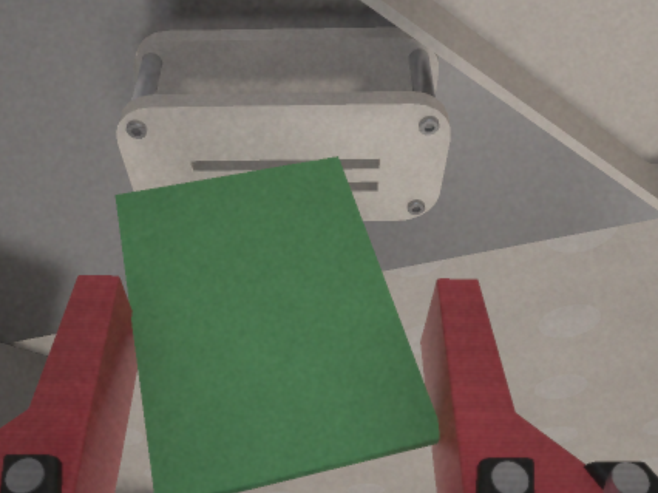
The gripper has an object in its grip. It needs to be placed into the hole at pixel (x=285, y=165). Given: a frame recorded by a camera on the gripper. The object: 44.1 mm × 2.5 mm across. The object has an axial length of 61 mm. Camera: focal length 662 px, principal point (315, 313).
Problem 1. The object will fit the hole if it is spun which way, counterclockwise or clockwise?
counterclockwise
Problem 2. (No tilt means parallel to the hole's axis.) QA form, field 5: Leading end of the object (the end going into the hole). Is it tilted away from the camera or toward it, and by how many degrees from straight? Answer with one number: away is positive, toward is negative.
-1.5°
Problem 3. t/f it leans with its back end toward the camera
false
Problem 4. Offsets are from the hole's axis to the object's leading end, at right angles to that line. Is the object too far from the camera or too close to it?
Too close to the camera, by 16.1 mm.
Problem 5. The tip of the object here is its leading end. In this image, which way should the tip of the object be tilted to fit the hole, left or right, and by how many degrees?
Right, 14.5 degrees
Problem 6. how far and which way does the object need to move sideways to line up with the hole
11.8 mm right
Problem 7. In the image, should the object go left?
No
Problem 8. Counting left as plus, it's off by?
11.8 mm
